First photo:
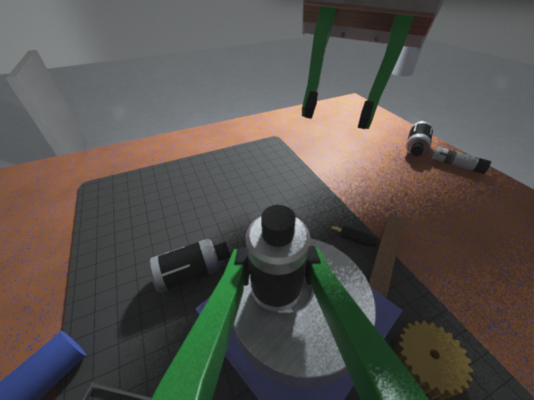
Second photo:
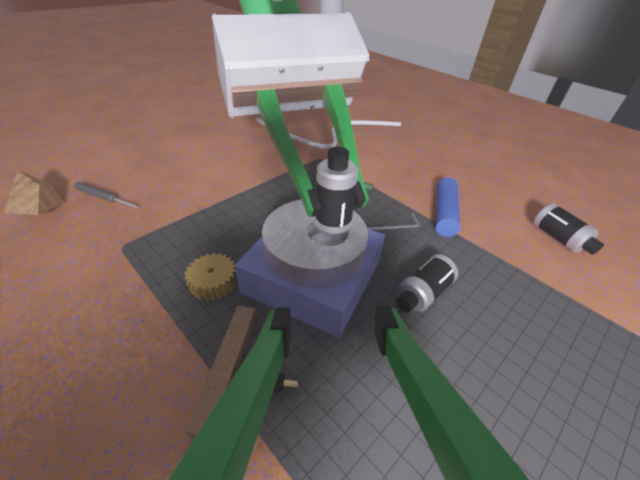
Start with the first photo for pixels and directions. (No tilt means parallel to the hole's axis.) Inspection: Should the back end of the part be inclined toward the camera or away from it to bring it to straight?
The back end should be inclined 2° away from the camera.

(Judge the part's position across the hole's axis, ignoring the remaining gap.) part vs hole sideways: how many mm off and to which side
6 mm, left

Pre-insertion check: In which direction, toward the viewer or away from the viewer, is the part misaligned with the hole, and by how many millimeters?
Toward the viewer, 4 mm

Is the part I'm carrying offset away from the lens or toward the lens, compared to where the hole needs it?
It's offset toward the lens.

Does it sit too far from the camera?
No.
